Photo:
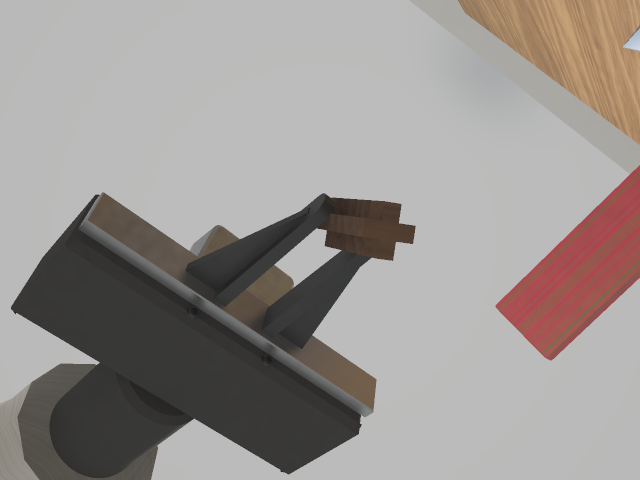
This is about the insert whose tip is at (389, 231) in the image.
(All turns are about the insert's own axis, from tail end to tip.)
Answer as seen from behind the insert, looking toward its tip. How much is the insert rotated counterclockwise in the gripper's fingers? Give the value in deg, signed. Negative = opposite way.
-27
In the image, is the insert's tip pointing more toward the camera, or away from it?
Toward
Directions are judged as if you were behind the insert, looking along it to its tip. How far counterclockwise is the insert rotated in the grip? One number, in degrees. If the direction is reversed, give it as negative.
-27
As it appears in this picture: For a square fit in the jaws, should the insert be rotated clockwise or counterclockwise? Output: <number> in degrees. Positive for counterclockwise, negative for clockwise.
-27
